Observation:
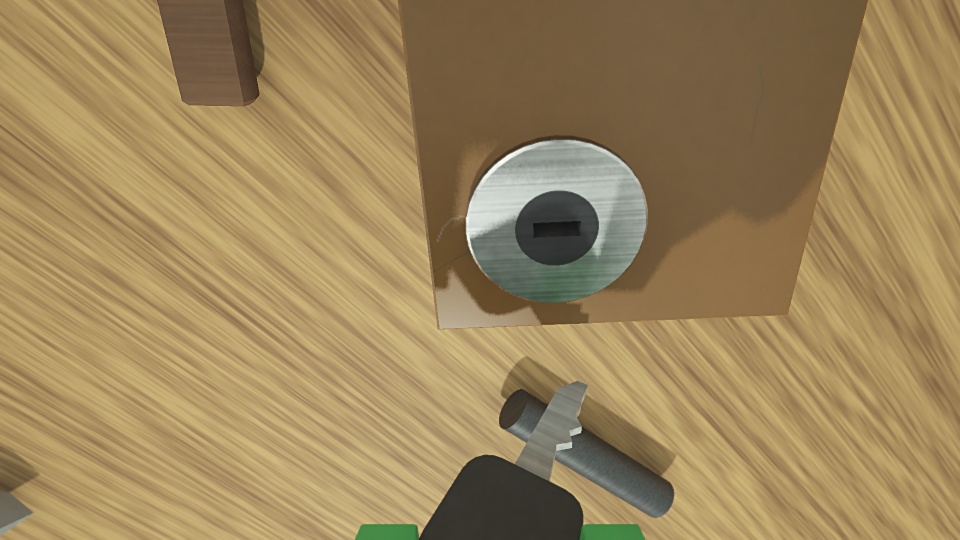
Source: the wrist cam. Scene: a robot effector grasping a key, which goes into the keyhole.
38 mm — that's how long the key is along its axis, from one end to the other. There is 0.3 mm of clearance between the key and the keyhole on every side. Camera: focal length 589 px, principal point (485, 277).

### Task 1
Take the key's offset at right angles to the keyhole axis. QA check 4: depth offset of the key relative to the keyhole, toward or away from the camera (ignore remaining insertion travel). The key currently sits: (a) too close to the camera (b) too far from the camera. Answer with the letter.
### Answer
b
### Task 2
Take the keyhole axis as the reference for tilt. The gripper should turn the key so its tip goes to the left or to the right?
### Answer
So the tip goes to the left.
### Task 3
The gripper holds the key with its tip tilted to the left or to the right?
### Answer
The tip is tilted to the right.
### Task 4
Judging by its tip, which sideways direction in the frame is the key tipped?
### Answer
Right
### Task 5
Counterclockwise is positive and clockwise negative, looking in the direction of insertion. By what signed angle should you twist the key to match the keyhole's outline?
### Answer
+3°
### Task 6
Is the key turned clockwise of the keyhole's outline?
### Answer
Yes.
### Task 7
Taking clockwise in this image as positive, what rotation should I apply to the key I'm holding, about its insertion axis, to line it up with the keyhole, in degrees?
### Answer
-3°
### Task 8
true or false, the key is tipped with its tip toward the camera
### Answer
true
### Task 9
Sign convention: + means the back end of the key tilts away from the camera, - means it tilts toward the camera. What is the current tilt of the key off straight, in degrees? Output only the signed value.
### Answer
+8
